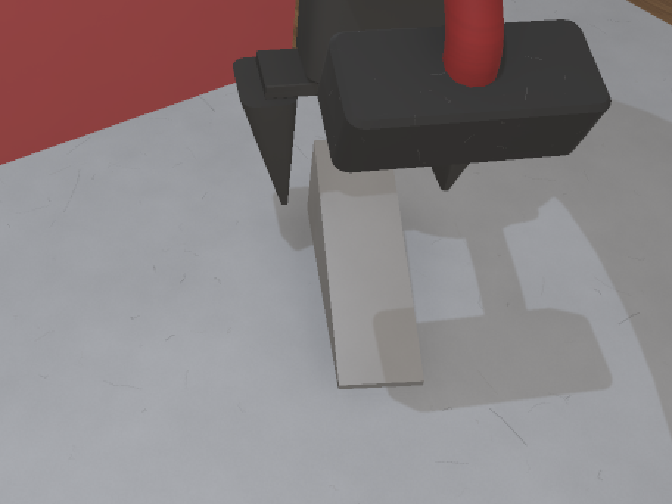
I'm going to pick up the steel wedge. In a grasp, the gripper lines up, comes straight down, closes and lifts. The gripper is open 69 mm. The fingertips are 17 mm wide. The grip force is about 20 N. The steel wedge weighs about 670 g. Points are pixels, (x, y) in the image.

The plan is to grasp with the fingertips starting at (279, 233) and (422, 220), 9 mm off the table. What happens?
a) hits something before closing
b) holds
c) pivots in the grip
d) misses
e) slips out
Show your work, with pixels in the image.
Way in: clear.
The fingers overlap it by 30 mm from their tips.
Width at the pads: 35 mm
Once gripped, the pads press on it head-on.
Weight: about 670 g
Center of mass: (357, 240), 14 mm horizontally from the middle of where it's gripped
The pads can hold that.
Answer: b
